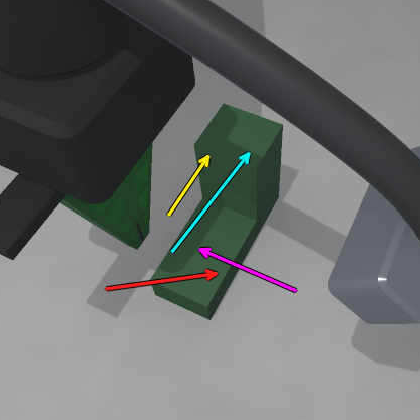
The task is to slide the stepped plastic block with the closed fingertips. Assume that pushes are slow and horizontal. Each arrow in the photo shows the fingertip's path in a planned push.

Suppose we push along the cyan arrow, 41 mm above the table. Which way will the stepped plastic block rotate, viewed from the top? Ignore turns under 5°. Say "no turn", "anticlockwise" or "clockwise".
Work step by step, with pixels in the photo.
The push goes from (172, 250) to (248, 154).
In the photo, it goes mostly up.
The center of mass is at (228, 202). Projected to the push's height, it's at (227, 181).
The push's line passes through the center of mass.
Pushing up, through the center of mass, slides it with almost no turn.
Answer: no turn
